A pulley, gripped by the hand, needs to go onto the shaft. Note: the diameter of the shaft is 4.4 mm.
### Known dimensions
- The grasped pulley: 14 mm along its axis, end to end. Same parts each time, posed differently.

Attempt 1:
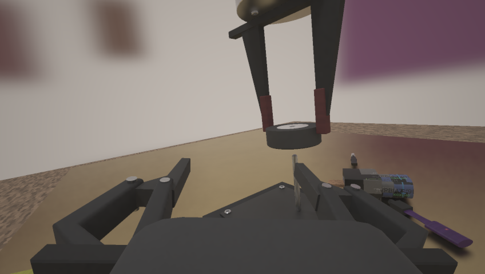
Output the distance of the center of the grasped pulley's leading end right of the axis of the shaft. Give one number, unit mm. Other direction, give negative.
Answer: 0.0
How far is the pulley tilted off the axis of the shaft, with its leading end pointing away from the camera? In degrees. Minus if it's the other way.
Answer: 0
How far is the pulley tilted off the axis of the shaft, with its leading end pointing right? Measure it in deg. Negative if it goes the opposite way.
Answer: 0
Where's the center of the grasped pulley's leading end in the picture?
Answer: (293, 143)
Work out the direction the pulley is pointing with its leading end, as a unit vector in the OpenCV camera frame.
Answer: [0.11, 0.98, 0.16]

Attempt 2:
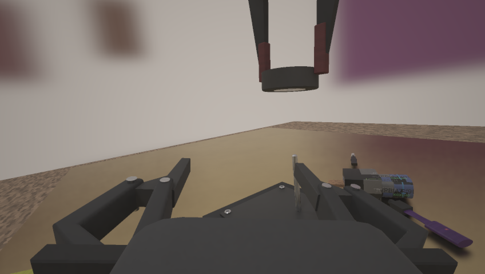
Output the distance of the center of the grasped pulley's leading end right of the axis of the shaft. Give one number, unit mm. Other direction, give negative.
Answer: 0.0
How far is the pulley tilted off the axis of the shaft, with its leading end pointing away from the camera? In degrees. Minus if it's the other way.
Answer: -3
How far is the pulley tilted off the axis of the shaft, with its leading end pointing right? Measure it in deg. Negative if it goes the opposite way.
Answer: -4
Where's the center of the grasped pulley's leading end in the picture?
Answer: (289, 90)
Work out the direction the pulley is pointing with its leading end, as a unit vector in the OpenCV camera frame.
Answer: [0.03, 0.99, 0.13]

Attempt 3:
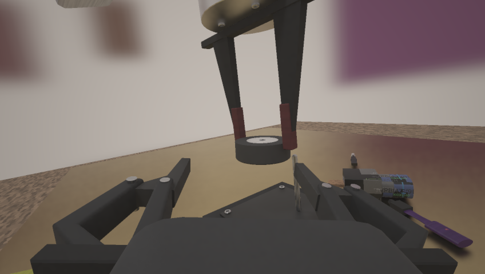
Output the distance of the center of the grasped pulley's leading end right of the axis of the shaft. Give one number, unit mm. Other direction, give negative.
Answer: -25.0
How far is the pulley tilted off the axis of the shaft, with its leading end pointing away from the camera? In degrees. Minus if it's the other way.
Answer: -1
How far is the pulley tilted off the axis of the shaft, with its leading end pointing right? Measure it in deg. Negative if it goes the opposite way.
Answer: -4
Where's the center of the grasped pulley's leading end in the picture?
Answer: (262, 157)
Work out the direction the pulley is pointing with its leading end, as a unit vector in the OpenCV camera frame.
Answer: [0.05, 0.99, 0.16]

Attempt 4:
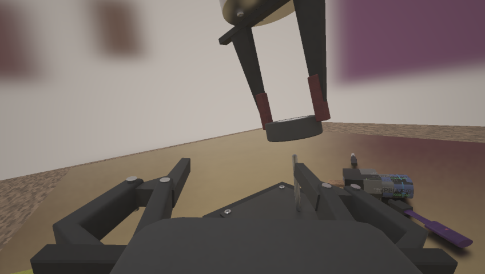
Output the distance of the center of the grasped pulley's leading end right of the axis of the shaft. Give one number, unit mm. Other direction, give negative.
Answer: 1.1
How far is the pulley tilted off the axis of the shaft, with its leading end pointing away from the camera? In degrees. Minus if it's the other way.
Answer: -4
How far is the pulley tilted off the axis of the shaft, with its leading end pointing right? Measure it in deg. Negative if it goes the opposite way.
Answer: 5
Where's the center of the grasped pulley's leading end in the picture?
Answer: (294, 136)
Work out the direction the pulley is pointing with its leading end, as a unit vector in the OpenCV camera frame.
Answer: [0.18, 0.98, 0.08]

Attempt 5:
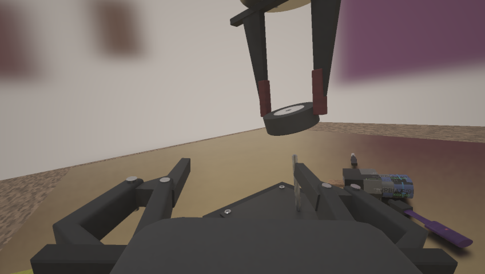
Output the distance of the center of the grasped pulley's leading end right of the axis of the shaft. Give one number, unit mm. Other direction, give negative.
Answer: 0.4
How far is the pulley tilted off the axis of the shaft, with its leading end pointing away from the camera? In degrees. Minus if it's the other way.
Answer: 7
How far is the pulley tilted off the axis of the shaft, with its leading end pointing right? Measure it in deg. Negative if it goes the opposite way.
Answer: 10
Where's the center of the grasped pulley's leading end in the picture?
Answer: (292, 126)
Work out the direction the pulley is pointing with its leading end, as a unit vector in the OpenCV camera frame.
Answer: [0.30, 0.93, 0.23]

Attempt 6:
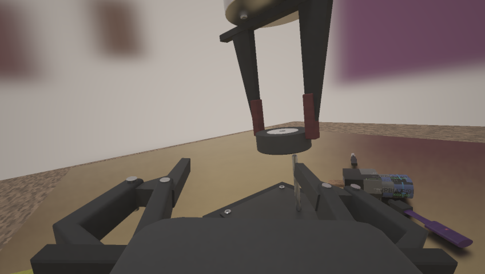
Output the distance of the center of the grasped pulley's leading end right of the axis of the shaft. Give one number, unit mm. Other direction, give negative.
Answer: -8.0
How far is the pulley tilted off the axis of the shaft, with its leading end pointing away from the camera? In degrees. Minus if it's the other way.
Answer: 0
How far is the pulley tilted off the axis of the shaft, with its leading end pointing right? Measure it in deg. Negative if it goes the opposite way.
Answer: 0
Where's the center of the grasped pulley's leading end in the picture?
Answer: (283, 147)
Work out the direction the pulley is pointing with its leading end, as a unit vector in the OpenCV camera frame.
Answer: [0.11, 0.98, 0.16]

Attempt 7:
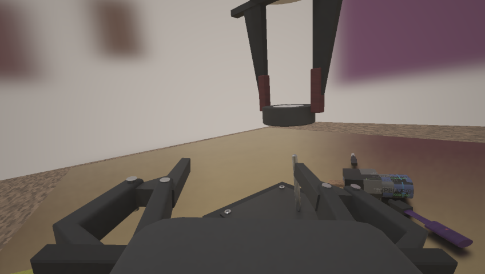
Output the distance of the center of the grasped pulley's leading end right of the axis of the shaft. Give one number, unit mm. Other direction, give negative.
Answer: -2.8
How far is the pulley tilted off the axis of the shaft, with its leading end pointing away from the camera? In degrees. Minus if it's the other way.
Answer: 2
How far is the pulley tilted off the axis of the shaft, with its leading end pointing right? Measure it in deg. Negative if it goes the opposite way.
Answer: -3
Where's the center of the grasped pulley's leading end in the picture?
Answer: (288, 122)
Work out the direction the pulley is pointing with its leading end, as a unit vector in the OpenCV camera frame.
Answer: [0.06, 0.98, 0.20]

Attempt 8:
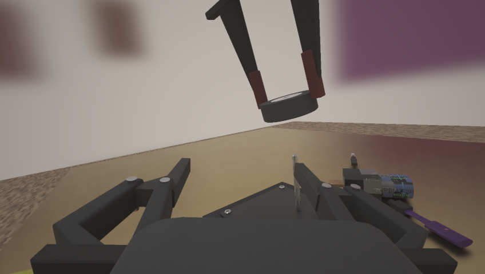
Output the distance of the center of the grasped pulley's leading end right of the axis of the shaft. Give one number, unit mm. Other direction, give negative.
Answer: -0.7
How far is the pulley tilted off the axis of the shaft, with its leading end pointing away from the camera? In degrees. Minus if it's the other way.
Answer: 5
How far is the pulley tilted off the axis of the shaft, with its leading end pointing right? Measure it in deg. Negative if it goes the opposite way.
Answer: 9
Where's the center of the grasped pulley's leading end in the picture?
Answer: (290, 114)
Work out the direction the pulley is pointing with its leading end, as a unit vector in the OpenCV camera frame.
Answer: [0.29, 0.94, 0.20]
